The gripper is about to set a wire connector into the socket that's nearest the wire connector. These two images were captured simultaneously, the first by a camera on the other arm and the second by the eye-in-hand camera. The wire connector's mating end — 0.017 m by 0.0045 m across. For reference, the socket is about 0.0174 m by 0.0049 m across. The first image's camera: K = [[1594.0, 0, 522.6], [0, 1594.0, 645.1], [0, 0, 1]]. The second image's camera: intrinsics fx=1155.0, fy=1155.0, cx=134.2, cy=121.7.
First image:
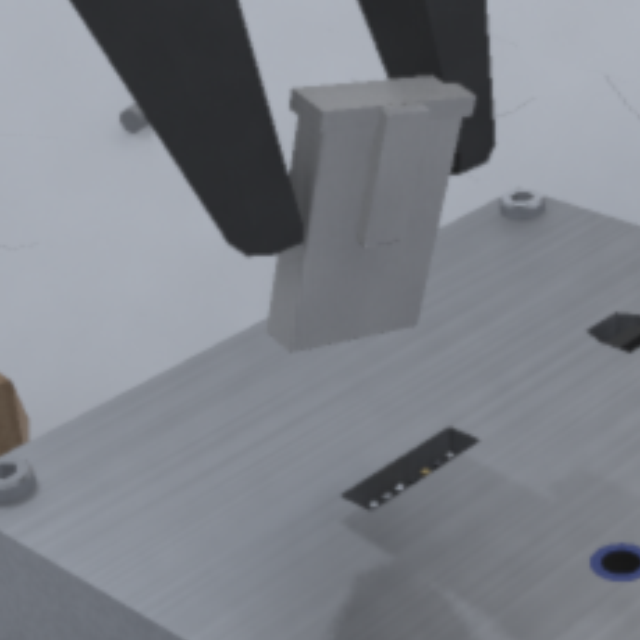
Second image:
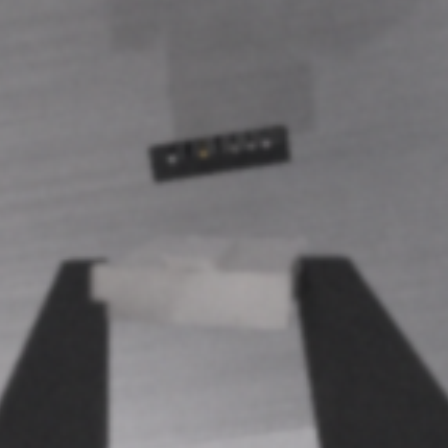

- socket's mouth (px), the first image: (411, 467)
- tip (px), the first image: (343, 330)
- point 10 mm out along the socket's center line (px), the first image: (404, 385)
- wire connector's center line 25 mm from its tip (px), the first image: (384, 101)
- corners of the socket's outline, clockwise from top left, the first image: (338, 495), (449, 425), (482, 440), (371, 511)
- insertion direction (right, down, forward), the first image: [0.04, 0.77, 0.63]
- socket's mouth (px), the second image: (219, 154)
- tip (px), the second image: (232, 256)
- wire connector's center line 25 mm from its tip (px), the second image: (190, 295)
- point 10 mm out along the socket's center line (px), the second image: (222, 174)
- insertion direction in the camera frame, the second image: [0.04, -0.21, 0.98]
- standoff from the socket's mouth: 14 mm
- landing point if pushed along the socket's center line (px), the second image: (227, 221)
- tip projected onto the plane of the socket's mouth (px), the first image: (356, 440)
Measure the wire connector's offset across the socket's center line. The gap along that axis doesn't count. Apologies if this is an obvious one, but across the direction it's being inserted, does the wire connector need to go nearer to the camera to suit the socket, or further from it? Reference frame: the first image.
nearer
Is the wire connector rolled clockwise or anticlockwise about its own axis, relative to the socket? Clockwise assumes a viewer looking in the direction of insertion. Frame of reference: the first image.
clockwise
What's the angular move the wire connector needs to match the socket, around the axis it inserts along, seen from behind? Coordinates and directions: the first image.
8 degrees counterclockwise
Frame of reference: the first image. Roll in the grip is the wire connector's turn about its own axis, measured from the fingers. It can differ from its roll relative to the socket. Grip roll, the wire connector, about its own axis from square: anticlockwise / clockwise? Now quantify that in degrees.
clockwise, 1°
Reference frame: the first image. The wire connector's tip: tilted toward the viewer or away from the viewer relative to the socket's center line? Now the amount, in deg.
away, 2°
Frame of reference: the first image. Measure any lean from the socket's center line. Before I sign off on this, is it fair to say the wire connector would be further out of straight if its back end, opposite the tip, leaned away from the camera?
No
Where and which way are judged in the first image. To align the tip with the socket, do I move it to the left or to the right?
right
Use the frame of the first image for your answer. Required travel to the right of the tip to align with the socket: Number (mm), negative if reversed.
6
